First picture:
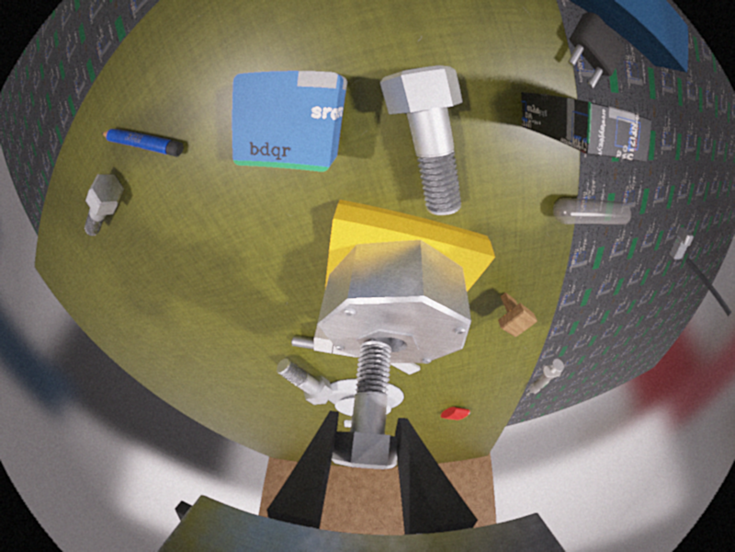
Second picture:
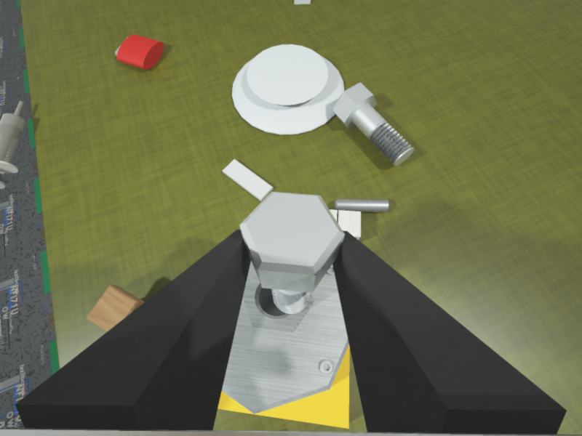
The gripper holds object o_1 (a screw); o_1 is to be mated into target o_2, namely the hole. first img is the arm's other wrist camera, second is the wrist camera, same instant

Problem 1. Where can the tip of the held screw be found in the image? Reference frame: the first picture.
x=375, y=347
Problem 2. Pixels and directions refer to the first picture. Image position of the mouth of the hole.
x=387, y=345
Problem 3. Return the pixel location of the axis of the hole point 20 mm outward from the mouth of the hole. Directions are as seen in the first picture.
x=385, y=374
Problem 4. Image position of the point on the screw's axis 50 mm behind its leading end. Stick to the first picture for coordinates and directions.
x=368, y=426
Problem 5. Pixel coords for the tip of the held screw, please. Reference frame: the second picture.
x=291, y=296
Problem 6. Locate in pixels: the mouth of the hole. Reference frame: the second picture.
x=277, y=295
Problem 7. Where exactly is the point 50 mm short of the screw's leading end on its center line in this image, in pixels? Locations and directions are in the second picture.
x=291, y=257
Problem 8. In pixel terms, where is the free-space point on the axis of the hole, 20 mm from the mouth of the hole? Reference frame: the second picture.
x=275, y=283
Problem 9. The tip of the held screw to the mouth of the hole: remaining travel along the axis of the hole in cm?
0.28 cm
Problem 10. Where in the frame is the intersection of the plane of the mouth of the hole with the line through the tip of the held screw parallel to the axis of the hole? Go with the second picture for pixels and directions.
x=291, y=297
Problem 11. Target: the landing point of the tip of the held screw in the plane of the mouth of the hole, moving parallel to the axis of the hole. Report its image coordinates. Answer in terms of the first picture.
x=376, y=343
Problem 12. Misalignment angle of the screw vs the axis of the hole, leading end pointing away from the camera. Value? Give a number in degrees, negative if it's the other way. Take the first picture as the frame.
0
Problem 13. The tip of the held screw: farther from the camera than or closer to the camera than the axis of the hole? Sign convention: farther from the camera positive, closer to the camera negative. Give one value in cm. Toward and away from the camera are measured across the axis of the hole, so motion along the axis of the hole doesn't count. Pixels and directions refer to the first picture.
-0.18
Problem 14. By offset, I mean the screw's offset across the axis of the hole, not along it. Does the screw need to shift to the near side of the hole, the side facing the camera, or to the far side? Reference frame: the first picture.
far
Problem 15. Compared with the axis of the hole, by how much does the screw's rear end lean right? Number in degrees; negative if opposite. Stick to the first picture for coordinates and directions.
0
